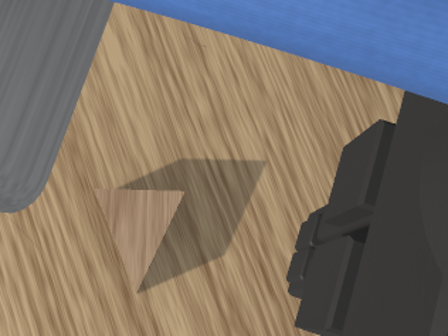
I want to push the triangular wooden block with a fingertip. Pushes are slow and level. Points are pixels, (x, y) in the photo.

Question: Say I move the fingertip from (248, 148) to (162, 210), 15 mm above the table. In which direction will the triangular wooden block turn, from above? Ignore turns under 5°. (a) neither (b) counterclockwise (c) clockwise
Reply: a
